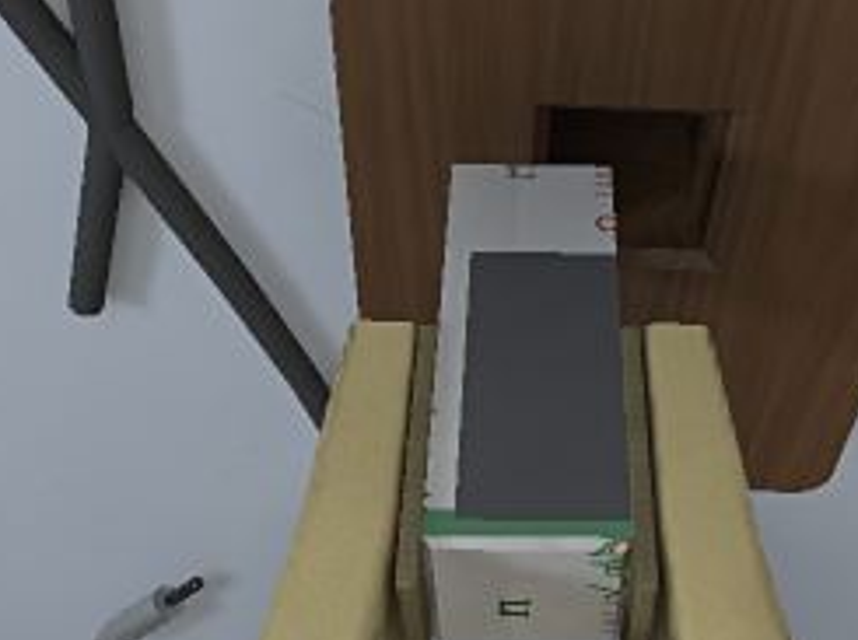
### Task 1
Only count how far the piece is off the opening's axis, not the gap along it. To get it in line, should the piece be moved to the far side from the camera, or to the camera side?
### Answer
To the far side from the camera, 4.8 mm.

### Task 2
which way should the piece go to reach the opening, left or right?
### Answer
right

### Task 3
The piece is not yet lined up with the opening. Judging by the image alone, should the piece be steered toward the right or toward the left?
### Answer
Toward the right
